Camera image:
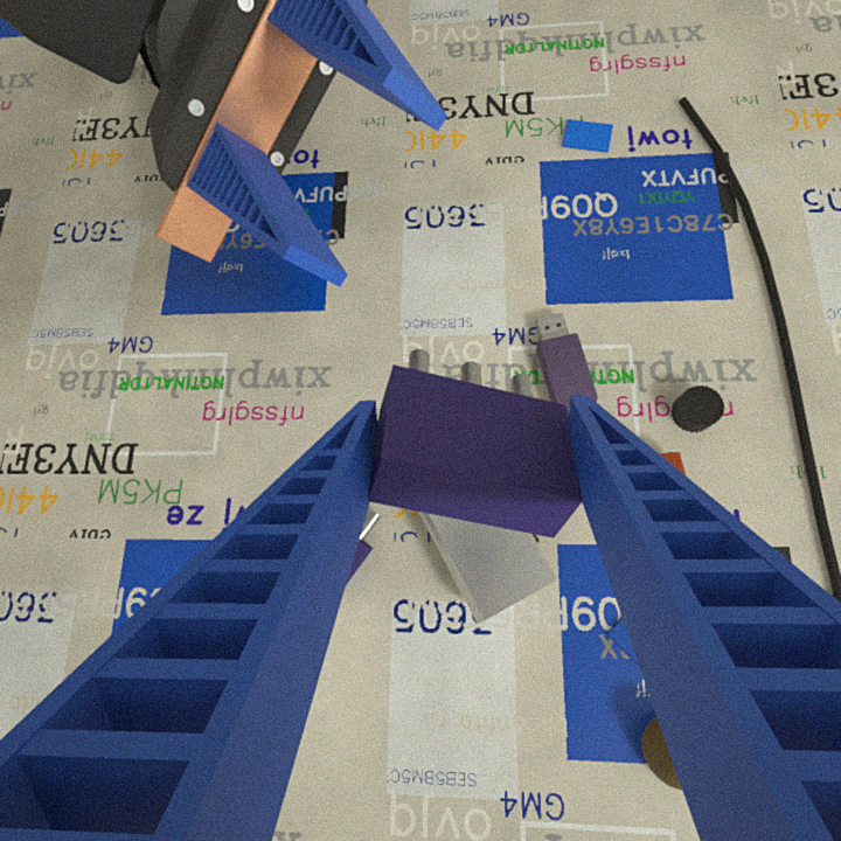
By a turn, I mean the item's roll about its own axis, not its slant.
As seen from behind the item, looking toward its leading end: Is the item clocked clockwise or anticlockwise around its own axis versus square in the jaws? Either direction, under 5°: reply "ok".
clockwise
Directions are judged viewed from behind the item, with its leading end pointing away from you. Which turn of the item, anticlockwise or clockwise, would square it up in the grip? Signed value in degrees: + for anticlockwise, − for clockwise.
+19
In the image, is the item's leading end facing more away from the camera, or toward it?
away
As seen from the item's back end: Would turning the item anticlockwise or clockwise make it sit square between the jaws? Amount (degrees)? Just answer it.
anticlockwise, 19°
